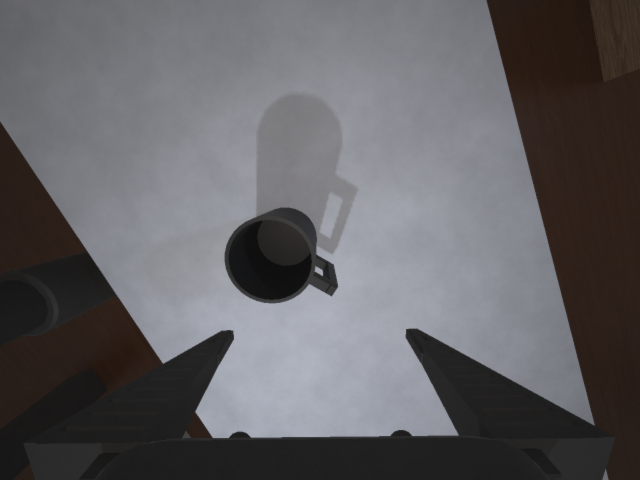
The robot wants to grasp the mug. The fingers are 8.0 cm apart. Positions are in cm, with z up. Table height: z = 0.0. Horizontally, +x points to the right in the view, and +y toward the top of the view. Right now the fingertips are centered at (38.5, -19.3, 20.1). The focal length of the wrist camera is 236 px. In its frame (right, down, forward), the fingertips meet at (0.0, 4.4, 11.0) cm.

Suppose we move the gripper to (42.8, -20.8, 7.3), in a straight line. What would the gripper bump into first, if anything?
The mug
